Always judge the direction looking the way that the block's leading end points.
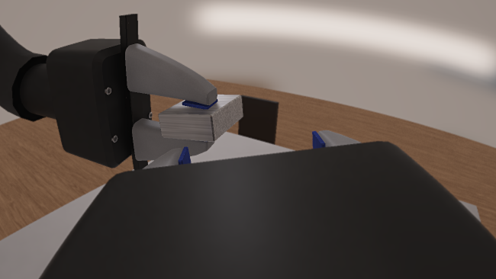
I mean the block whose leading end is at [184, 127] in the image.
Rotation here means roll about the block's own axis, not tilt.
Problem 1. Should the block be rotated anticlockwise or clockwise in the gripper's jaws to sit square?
anticlockwise
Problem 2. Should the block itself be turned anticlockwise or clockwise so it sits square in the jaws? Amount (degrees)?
9.9° anticlockwise
